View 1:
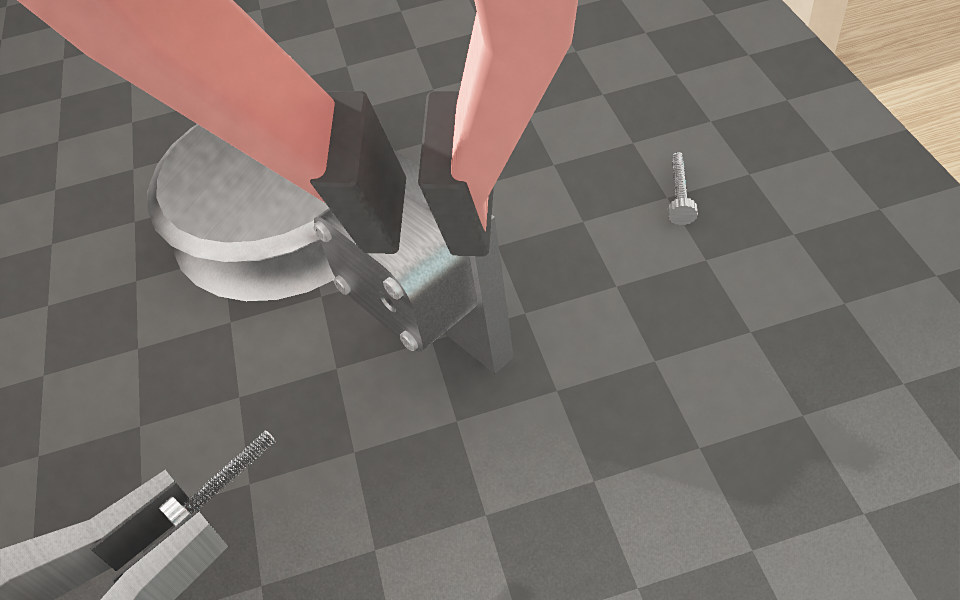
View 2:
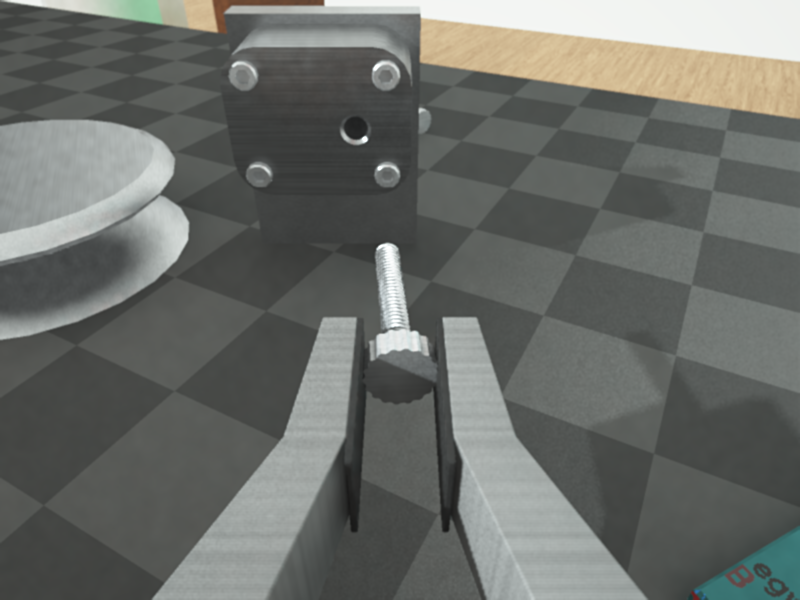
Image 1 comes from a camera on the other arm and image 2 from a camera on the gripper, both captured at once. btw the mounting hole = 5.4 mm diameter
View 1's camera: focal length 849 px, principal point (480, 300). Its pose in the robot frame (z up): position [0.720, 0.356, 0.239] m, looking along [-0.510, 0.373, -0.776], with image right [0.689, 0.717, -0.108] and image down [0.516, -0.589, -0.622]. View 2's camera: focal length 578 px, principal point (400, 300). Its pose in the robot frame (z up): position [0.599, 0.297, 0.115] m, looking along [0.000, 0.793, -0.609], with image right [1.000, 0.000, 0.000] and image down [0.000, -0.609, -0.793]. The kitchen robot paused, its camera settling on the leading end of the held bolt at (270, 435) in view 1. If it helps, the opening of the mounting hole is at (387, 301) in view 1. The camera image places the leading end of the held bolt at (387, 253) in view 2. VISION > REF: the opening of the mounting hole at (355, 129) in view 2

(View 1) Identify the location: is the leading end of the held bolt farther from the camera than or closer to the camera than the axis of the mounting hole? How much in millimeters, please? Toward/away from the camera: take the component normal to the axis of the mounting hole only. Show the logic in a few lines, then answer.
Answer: View 1: tip at (270, 435), mounting hole at (387, 301)
View 2: tip at (387, 253), mounting hole at (355, 129)
Let g be the gap along the axis, d the offset away from view 1's camera, and s the offset downward in view 1
s ≈ 8.3 mm
In view 1 it looks 42.3 mm out along the axis: 0.96 g + 0.29 d - 0.01 s = 42.3
In view 2 it looks 18.2 mm out along the axis: 0.37 g + 0.85 d + 0.39 s = 18.2
Solving: g = 44.7 mm, d = -1.9 mm
So: 1.9 mm closer
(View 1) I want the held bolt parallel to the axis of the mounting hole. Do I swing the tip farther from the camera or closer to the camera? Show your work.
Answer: If it were straight, the held bolt would be seen about 84° from end-on
It's seen about 81° from end-on
Its rear end leans 84 - 81 = 3° closer to the camera, so its tip points farther from the camera
So: closer
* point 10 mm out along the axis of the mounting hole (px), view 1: (358, 324)
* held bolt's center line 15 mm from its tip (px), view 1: (221, 479)
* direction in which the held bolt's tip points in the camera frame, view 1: [0.66, -0.62, 0.42]
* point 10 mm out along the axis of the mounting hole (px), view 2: (352, 147)
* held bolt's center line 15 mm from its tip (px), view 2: (393, 308)
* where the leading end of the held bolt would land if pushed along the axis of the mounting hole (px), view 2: (390, 145)
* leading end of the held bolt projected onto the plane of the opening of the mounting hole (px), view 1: (408, 325)
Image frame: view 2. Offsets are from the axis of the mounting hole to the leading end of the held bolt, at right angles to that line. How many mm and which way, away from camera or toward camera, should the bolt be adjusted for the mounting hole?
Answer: 2.6 mm toward the camera.
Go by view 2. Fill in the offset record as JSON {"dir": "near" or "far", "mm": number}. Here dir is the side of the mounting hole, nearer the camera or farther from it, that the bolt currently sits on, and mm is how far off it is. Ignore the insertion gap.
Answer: {"dir": "far", "mm": 2.6}
